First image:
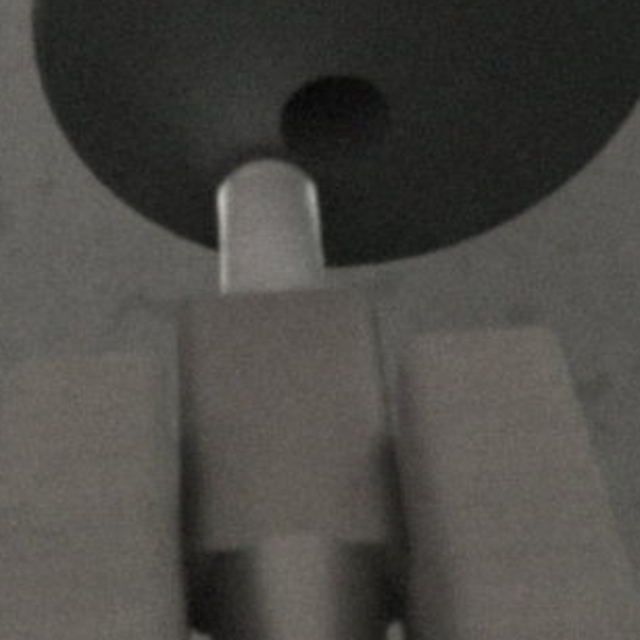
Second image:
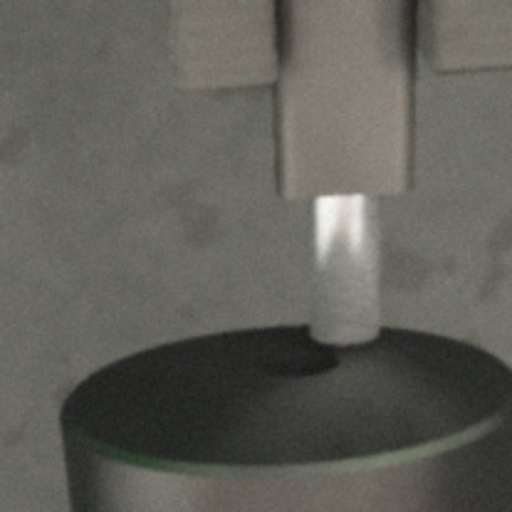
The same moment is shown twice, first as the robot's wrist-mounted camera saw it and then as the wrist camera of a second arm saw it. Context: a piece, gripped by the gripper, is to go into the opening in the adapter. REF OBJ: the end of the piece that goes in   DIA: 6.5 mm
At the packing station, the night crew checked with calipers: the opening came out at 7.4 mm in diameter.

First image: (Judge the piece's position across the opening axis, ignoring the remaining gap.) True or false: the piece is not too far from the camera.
False
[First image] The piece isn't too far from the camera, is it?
Yes, it is.
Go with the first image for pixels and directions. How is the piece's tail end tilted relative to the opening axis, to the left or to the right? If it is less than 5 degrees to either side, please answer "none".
none
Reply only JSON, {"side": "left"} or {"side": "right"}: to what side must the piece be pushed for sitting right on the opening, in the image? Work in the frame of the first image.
{"side": "right"}
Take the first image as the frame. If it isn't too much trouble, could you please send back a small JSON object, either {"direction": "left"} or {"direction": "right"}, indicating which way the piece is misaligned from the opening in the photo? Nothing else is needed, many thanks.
{"direction": "left"}
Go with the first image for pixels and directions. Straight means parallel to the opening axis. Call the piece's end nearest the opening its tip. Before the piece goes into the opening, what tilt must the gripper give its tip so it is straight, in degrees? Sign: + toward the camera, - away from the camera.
+2°
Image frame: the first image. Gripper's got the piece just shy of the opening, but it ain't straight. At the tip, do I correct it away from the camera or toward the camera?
Toward
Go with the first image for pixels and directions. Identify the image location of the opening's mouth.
(335, 120)
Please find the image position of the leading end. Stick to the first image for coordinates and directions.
(266, 196)
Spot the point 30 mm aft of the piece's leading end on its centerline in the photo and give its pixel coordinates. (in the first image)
(292, 550)
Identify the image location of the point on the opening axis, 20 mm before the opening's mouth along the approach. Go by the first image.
(368, 344)
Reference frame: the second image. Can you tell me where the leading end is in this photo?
(344, 334)
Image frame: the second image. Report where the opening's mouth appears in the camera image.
(298, 364)
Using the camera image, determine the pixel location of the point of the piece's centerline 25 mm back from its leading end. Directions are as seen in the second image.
(342, 52)
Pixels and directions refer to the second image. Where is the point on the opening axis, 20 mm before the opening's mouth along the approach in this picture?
(288, 137)
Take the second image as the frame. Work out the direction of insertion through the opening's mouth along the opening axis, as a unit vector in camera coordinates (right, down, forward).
[0.07, 0.90, 0.44]
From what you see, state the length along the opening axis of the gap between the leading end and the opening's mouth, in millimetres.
1 mm
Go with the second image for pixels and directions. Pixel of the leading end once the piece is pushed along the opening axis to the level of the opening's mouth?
(344, 344)
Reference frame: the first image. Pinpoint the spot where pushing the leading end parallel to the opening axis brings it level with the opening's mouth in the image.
(265, 186)
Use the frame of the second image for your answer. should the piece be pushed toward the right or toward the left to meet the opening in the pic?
toward the left
